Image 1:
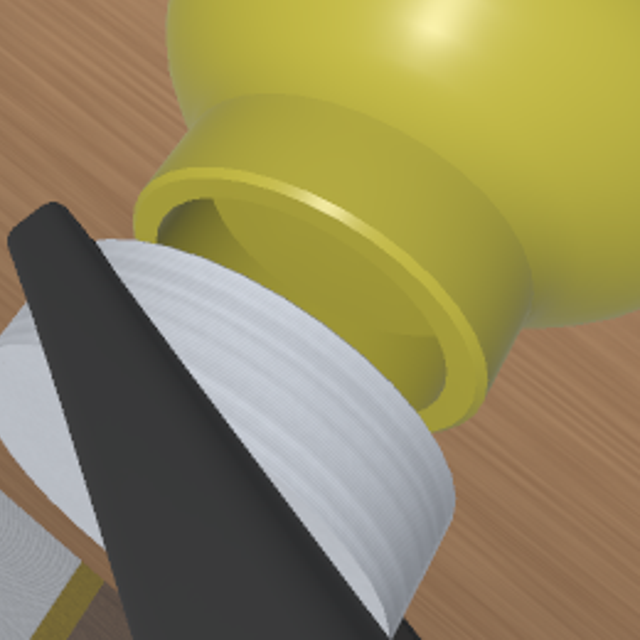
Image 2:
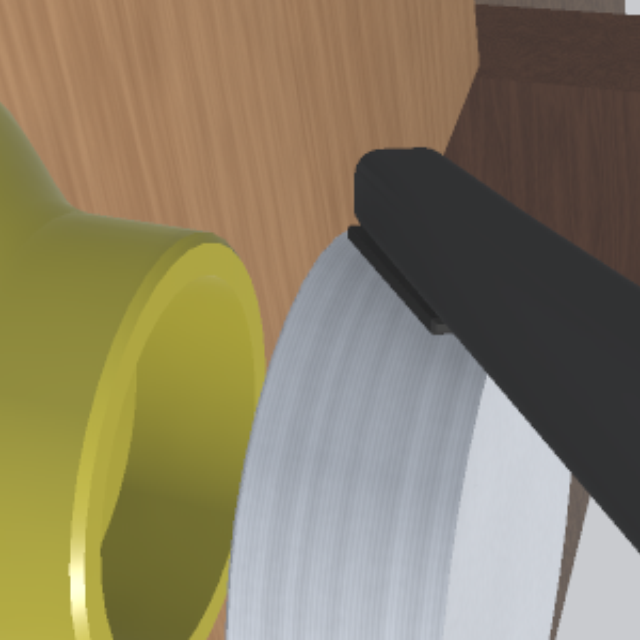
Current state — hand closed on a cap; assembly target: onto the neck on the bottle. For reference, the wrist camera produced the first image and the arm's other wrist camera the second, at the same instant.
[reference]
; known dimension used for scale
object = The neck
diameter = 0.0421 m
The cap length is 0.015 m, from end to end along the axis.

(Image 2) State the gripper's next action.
It's lined up and straight, so slide it straight on.
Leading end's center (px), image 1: [234, 393]
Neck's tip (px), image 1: [290, 309]
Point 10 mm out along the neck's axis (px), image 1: [248, 374]
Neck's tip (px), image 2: [185, 468]
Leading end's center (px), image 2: [327, 501]
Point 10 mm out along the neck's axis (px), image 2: [294, 494]
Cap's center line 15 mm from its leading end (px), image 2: [511, 545]
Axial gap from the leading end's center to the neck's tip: 12.8 mm
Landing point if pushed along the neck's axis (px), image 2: [186, 468]
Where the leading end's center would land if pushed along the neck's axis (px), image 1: [289, 309]
